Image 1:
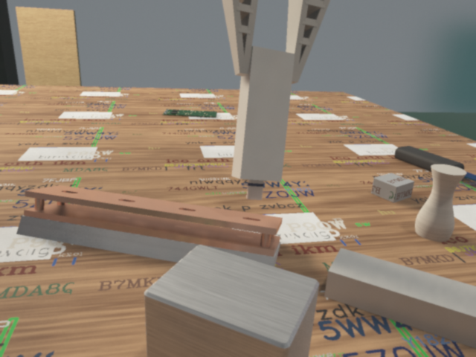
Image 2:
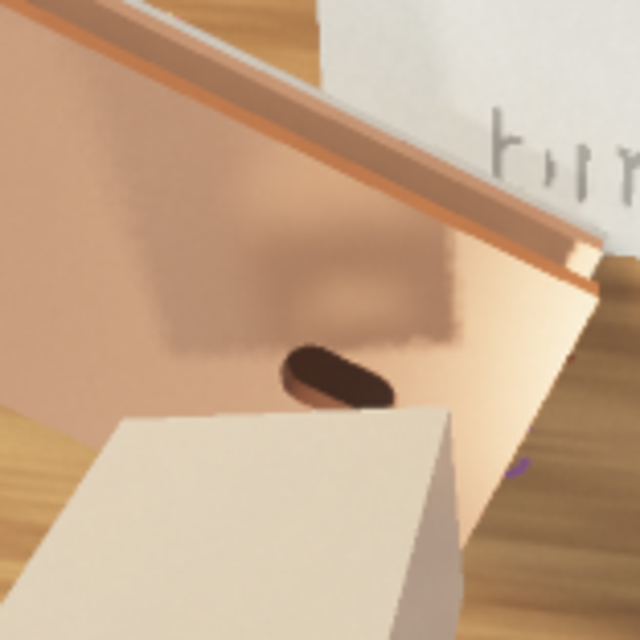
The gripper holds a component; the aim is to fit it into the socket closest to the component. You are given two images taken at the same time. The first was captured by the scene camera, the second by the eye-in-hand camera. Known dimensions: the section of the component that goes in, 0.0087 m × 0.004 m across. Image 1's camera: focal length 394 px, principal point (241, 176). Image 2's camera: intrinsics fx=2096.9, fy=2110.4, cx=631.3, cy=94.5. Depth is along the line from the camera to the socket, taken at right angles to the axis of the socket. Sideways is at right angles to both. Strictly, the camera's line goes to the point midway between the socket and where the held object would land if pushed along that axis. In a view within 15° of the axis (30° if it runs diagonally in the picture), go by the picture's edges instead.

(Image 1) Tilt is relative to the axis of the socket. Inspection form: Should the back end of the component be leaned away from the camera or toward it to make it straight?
The back end should be leaned 2° toward the camera.
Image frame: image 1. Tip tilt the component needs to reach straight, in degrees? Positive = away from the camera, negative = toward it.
+2°
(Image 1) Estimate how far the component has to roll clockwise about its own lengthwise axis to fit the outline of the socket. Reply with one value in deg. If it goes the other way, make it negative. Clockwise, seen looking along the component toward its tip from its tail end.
30
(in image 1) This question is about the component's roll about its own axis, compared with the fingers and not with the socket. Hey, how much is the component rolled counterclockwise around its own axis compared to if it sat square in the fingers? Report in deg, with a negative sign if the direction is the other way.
2
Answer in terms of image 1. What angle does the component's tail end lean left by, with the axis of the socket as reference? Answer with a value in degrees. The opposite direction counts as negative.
1
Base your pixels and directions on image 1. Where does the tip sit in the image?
(254, 199)
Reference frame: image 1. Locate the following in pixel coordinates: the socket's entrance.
(251, 219)
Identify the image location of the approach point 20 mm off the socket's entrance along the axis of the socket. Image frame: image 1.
(255, 182)
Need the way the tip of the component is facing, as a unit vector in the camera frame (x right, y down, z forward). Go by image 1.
[-0.10, 0.99, 0.07]
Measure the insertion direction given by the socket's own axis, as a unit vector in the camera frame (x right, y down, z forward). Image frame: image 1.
[-0.11, 0.99, 0.10]
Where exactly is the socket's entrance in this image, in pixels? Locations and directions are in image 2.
(338, 387)
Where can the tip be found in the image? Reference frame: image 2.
(319, 445)
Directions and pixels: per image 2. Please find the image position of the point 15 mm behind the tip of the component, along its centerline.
(284, 531)
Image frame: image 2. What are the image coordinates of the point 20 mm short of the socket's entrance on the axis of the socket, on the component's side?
(297, 499)
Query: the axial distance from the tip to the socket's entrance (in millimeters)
10.9
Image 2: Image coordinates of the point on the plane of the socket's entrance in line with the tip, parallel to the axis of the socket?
(340, 388)
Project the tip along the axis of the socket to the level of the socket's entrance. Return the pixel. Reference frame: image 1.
(251, 219)
